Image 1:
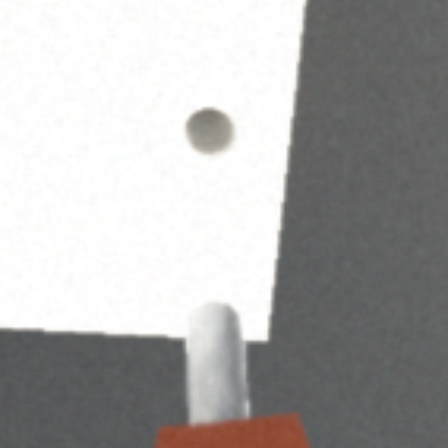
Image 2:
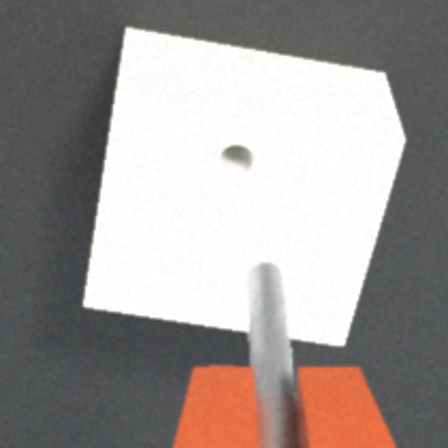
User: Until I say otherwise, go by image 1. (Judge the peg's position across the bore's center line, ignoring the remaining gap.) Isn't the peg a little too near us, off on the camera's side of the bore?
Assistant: No

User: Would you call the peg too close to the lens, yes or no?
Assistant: No

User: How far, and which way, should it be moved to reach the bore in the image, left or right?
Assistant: 1 mm right
